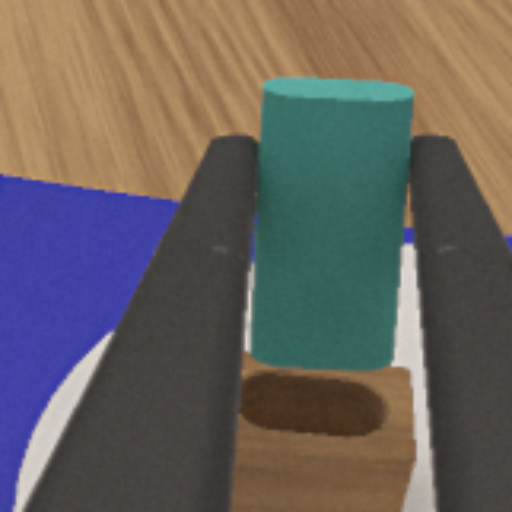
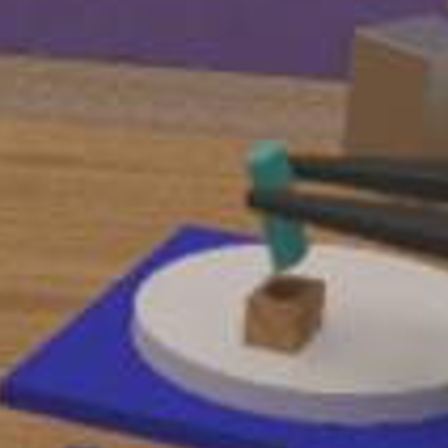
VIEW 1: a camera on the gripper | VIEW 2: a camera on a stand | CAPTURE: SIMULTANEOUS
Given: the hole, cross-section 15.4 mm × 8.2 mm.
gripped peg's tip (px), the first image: (321, 354)
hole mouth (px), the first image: (310, 402)
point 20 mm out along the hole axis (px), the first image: (338, 260)
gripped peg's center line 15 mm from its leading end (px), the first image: (330, 215)
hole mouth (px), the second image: (286, 289)
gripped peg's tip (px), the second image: (291, 259)
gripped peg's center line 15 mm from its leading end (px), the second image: (276, 201)
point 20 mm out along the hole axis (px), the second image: (294, 210)
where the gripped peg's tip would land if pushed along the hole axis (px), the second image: (288, 289)
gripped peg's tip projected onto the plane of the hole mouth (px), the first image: (311, 406)

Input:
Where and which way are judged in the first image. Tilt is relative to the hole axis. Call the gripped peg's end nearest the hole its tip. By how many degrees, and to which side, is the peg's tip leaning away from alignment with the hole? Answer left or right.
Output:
7 degrees, right

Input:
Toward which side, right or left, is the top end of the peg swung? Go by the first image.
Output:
left

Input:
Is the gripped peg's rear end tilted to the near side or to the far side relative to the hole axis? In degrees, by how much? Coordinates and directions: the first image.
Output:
far side, 18°

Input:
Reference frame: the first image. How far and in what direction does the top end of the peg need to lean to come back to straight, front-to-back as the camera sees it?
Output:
18° toward the camera

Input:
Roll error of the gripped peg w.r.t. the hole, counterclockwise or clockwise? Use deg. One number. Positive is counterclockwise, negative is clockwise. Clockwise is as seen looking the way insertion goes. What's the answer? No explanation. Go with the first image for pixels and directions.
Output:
0

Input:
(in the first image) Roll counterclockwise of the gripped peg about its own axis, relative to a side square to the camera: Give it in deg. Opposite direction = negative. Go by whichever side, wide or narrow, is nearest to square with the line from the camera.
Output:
+3
